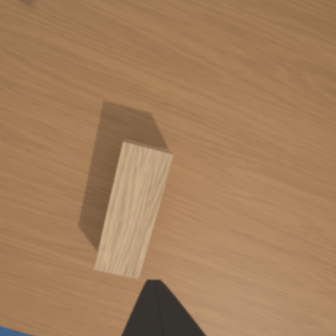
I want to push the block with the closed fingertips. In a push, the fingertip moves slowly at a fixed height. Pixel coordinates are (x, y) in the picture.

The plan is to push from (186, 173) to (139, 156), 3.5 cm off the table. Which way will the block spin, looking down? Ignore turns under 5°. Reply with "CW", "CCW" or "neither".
CCW
